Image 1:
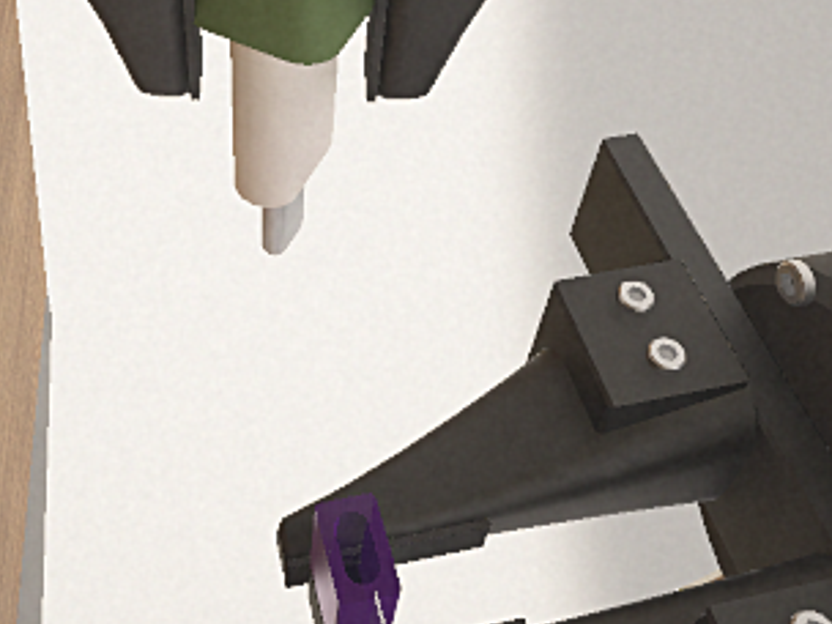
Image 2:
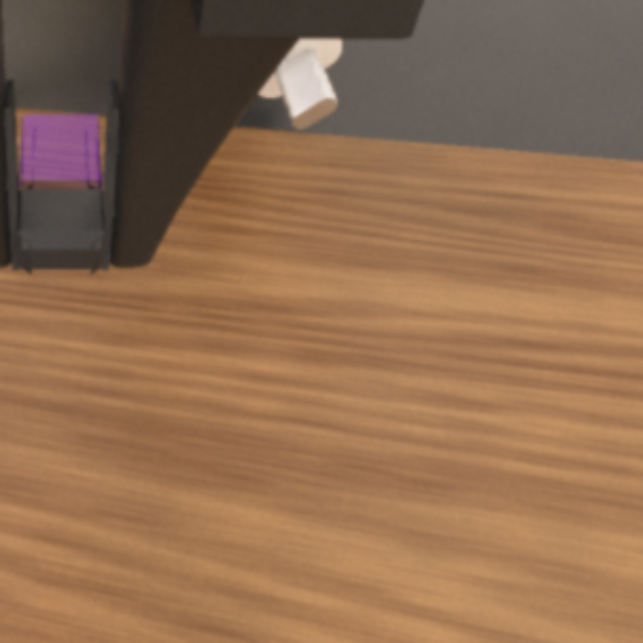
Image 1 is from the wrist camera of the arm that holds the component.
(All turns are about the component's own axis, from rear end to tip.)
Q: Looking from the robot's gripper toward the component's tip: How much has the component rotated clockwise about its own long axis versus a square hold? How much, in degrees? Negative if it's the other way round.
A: 28
